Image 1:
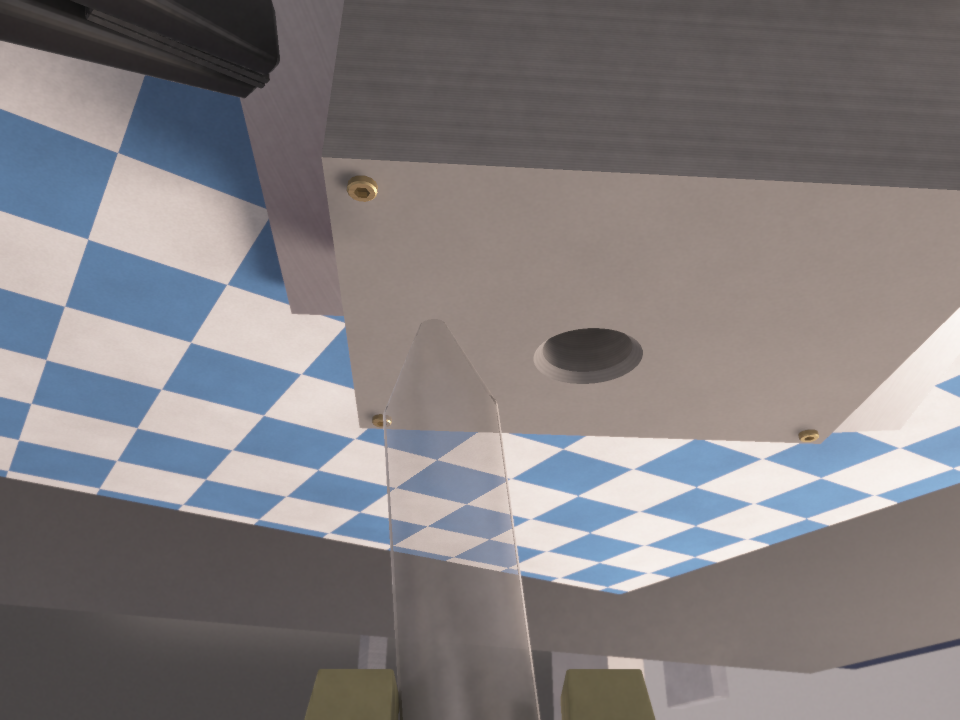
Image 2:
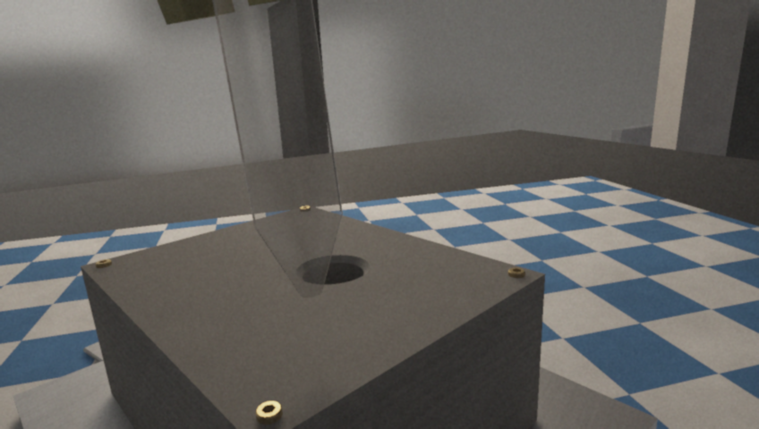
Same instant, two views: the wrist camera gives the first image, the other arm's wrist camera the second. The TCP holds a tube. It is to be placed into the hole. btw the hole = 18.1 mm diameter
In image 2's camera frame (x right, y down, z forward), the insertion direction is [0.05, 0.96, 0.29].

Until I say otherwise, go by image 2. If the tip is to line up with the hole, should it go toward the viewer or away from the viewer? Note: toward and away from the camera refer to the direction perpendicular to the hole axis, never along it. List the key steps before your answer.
Image 2: tip at [311, 293], hole at [332, 268]
Image 1: tip at [432, 326], hole at [587, 357]
Let g be the gap along the axis, d the offset away from image 2's camera, and s the offset to the right in image 2
s ≈ -5.7 mm
In image 2 it looks -4.7 mm out along the axis: 0.92 g + 0.39 d + 0.01 s = -4.7
In image 1 it looks -24.3 mm across the axis (right is positive): 0.68 d - 0.73 s = -24.3
Solving: g = 12.7 mm, d = -41.9 mm
=> Away
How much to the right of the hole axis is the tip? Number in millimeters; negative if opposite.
-5.7
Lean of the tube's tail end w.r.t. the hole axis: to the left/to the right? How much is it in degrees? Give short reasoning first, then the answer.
Tip at [311, 293]
50 mm back along its center line: [269, 37]
If it were straight, that would be at [286, 32]
The difference has a component of 18.5 px to the left
At about 5.7 px/mm, that's 18.5 / 5.7 = 3.2 mm
Its tail end leans asin(3.2 / 50) = 4° that way, so its tip points to the right
=> 4 degrees left
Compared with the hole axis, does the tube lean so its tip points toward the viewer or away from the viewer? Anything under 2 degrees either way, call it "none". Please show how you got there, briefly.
If it were straight, the tube would be seen about 65° from end-on
It's seen about 70° from end-on
Its tail end leans 70 - 65 = 5° away from the viewer, so its tip points toward the viewer
=> Toward
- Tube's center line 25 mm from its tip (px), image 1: [446, 471]
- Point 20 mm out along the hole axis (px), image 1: [594, 448]
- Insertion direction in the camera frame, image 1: [0.01, -0.86, 0.51]
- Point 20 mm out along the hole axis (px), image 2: [327, 203]
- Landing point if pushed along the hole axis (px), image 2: [316, 348]
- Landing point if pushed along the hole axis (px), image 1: [435, 263]
